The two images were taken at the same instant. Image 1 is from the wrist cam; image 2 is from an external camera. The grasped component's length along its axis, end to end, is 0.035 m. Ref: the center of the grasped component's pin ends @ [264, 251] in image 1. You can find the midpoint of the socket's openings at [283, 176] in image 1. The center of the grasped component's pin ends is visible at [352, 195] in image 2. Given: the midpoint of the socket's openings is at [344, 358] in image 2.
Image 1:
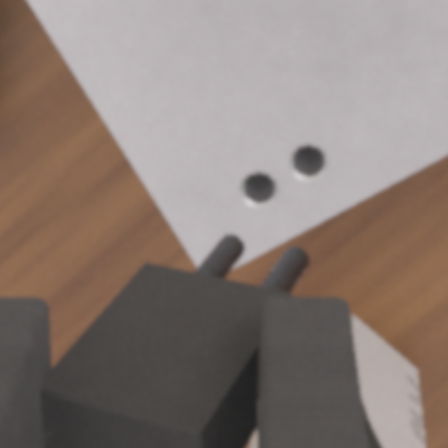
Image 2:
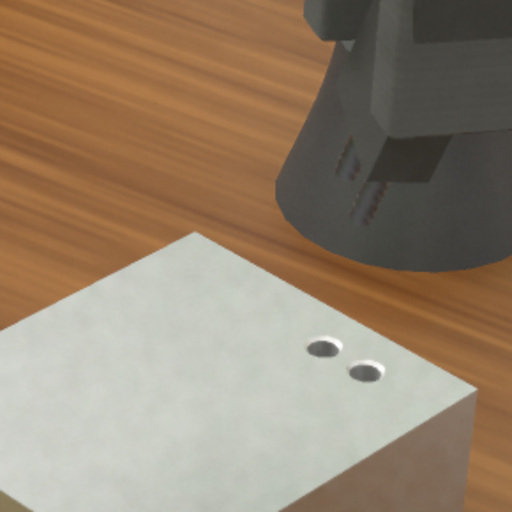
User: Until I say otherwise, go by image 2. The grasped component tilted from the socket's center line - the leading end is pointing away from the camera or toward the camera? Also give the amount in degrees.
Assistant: away, 15°
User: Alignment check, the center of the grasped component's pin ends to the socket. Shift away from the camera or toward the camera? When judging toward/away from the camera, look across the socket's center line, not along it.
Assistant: away
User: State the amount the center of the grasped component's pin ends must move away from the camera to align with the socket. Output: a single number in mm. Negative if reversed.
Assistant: +1.2
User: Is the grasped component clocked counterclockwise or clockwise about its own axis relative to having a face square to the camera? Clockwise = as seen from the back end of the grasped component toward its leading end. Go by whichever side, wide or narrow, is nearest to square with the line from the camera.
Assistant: counterclockwise
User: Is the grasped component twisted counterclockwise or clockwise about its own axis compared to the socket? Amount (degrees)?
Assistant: clockwise, 31°
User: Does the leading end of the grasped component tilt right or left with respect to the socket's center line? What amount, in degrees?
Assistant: left, 14°
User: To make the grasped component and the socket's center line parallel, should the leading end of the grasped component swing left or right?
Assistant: right
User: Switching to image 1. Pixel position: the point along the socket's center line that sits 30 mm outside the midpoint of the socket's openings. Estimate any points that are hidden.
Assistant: [269, 270]
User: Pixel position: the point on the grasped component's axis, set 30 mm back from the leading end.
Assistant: [142, 417]
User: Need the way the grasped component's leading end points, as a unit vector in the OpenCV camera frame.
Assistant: [0.38, -0.32, 0.87]
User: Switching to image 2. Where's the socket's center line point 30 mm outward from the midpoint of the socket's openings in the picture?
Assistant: [361, 176]
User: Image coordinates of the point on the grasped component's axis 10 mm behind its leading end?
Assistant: [375, 146]
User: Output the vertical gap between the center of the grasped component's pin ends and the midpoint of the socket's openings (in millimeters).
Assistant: 27.7 mm
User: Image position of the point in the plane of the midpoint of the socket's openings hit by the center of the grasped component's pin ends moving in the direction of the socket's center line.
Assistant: [337, 362]
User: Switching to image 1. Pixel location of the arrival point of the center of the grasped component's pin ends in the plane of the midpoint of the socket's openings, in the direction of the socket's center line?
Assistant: [278, 167]
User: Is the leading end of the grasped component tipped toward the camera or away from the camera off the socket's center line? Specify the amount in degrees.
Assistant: toward, 11°
